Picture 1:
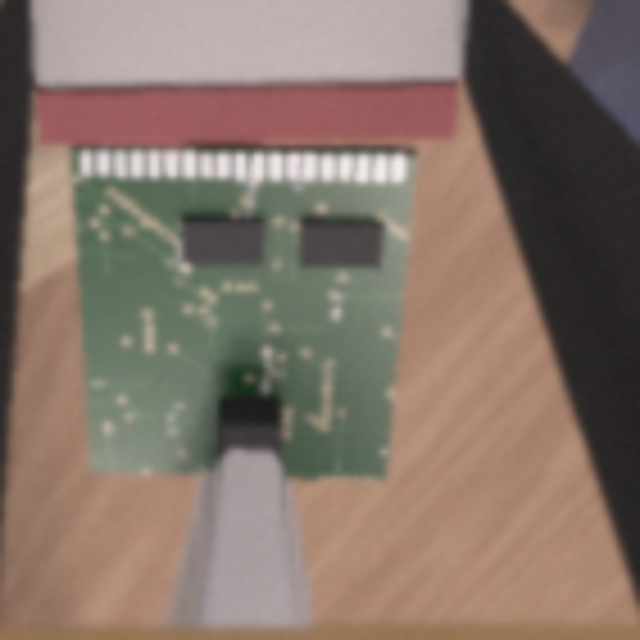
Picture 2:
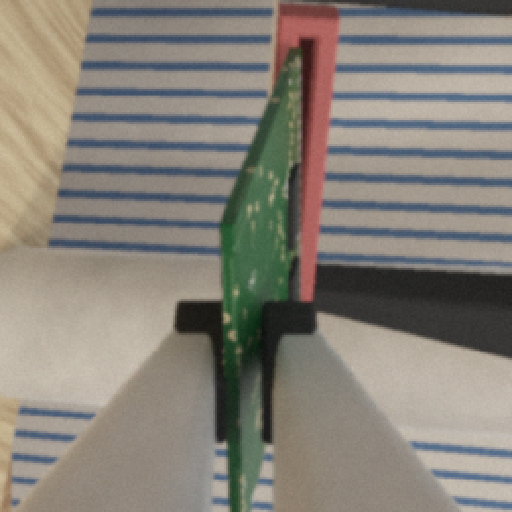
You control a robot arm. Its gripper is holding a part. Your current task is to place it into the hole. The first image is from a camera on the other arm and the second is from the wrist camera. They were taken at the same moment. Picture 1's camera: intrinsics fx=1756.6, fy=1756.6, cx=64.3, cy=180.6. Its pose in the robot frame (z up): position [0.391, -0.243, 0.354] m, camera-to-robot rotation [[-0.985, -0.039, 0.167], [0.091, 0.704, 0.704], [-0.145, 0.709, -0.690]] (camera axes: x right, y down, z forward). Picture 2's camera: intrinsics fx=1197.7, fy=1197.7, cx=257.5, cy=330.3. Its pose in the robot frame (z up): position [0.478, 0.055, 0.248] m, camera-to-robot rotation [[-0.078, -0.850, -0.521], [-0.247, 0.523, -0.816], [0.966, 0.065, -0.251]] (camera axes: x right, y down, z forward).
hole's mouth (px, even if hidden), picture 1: [243, 126]
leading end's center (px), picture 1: [241, 146]
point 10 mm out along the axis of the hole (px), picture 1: [241, 200]
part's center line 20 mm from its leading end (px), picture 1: [240, 275]
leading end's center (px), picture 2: [295, 181]
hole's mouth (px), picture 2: [295, 174]
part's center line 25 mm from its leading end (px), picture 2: [272, 259]
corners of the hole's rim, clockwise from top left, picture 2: [299, 39], [315, 40], [293, 295], [278, 294]
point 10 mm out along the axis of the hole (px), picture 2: [297, 202]
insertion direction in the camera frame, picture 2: [0.01, -0.50, 0.86]
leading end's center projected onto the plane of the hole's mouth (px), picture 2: [295, 173]
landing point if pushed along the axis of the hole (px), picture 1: [242, 126]
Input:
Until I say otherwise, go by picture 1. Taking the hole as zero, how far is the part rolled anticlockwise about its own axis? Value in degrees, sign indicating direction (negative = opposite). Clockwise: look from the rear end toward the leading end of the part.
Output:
+5
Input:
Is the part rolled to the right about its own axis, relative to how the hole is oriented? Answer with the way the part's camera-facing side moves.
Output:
no
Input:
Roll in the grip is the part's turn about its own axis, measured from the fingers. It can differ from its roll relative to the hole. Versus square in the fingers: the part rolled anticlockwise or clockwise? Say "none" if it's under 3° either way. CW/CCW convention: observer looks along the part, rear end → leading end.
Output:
none
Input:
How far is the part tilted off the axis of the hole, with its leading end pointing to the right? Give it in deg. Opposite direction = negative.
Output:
0
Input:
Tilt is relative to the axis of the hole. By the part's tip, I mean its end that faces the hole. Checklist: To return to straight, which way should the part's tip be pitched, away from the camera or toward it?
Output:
The tip should be pitched 8° away from the camera.
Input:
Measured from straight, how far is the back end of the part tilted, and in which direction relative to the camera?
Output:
8°, away from the camera
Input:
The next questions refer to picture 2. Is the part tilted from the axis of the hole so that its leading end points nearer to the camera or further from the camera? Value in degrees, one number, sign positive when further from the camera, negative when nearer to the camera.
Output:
0
